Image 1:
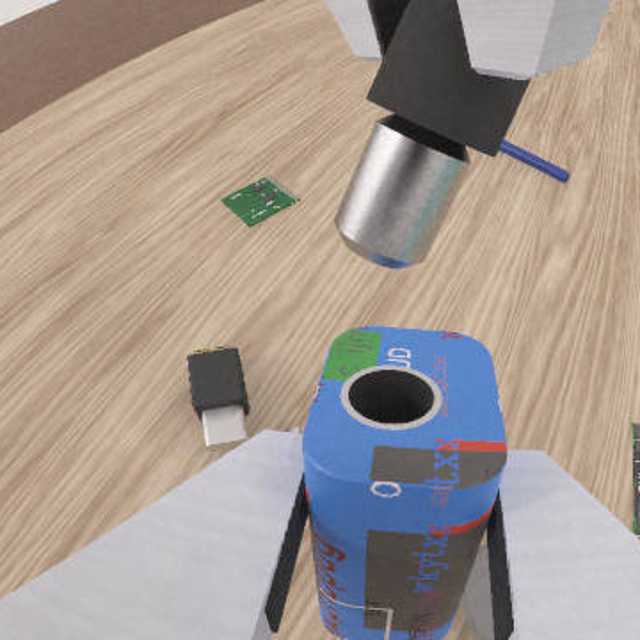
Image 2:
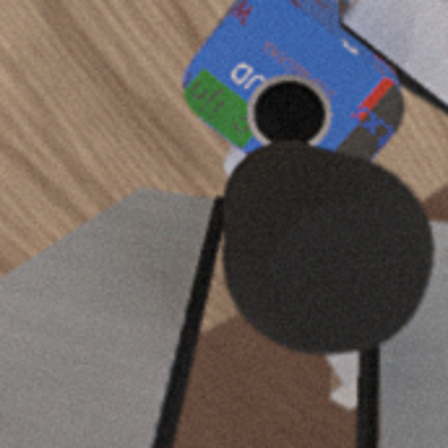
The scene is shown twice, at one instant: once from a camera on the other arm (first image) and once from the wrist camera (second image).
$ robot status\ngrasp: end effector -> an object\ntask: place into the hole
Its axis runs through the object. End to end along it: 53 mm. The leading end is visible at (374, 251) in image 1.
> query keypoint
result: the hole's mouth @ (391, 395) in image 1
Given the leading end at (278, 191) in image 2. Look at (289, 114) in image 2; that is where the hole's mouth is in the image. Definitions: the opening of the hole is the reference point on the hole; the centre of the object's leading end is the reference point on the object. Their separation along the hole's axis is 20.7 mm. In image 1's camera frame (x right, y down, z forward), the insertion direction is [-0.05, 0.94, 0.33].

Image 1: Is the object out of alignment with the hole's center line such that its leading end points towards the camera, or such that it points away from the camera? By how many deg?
Towards, 5 degrees
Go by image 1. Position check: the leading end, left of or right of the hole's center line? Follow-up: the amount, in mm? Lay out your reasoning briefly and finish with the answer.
Leading end at (374, 251), hole at (391, 395)
Gap along the axis ≈ 20.7 mm
Pushed straight in, it lands at (368, 403)
Its miss has a component of 22.6 px left
Scale that way ≈ 8.01 px/mm
Offset = 22.6 / 8.01 = 2.8 mm
Final answer: Left, 2.8 mm
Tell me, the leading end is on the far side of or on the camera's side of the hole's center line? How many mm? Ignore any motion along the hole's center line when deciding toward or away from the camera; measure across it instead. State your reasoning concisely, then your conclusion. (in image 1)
Image 1: leading end at (374, 251), hole at (391, 395)
Image 2: leading end at (278, 191), hole at (289, 114)
Let g be the gap along the axis, d the offset away from image 1's camera, and s the offset to the right in image 1
s ≈ -2.8 mm
In image 1 it looks 14.6 mm out along the axis: 0.76 g + 0.64 d + 0.02 s = 14.6
In image 2 it looks 0.3 mm across the axis (right is positive): -0.89 d + 0.45 s = 0.3
Solving: g = 20.8 mm, d = -1.8 mm
Final answer: Camera's side, 1.8 mm
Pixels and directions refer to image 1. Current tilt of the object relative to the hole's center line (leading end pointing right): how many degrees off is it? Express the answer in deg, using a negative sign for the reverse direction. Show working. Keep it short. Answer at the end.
Leading end at (374, 251)
10 mm back along its center line: (414, 163)
If it were straight, that would be at (378, 156)
The difference has a component of 35.9 px right
At about 10.16 px/mm, that's 35.9 / 10.16 = 3.5 mm
Its tail end leans asin(3.5 / 10) = 20° that way, so its leading end points left
Final answer: -20
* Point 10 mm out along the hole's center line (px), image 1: (395, 330)
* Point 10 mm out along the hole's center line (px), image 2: (285, 137)
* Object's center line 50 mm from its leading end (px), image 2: (340, 270)
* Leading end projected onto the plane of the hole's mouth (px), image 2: (287, 134)
